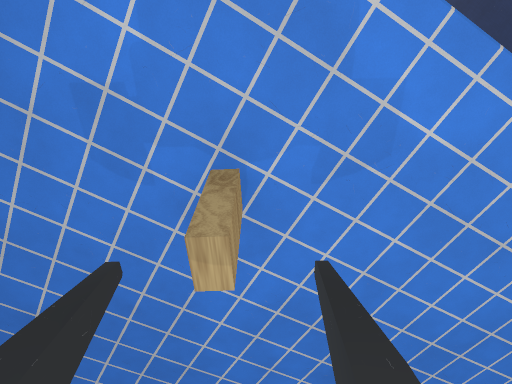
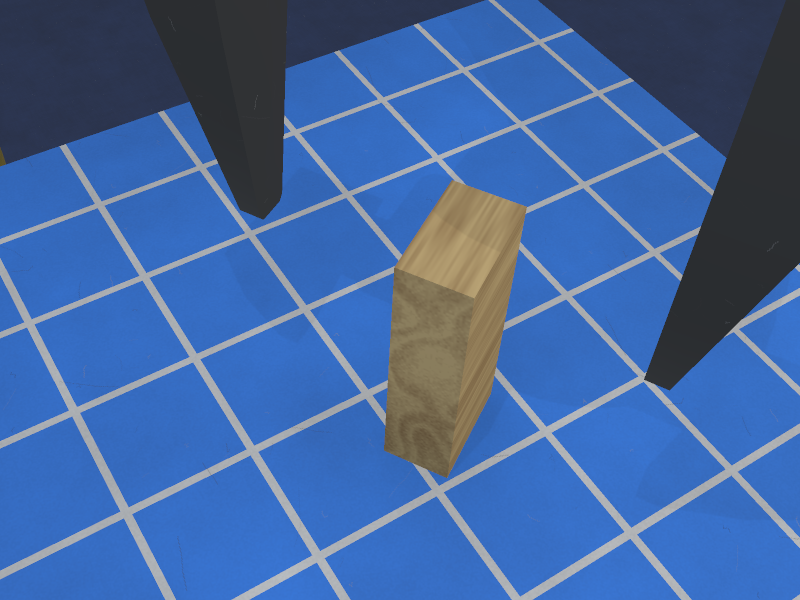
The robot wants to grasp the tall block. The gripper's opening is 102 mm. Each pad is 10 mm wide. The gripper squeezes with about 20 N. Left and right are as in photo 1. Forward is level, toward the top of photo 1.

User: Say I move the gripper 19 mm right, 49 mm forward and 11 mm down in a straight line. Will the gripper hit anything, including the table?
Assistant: No
